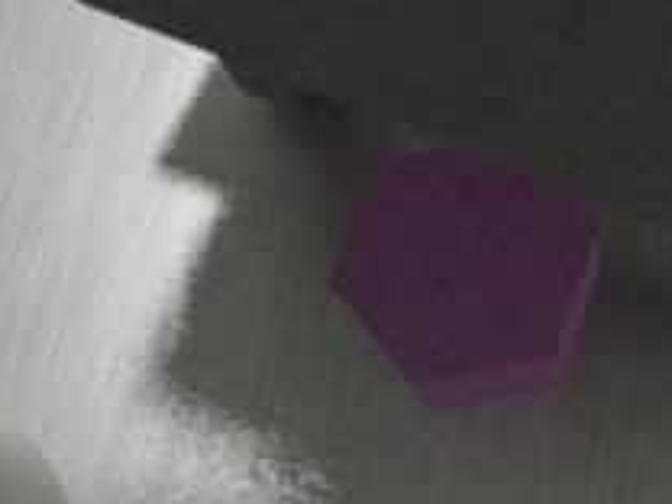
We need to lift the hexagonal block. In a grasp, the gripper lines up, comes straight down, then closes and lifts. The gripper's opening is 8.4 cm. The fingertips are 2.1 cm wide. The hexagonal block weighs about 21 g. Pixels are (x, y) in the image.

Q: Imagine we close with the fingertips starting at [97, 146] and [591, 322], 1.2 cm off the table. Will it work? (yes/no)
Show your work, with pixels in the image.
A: Way in: clear.
The fingers overlap it by 1.1 cm from their tips.
Width at the pads: 3.3 cm
Once gripped, the pads press on it head-on.
Weight: about 21 g
Center of mass: [472, 276], 0.1 cm horizontally from the middle of where it's gripped
The pads can hold that.
Answer: yes
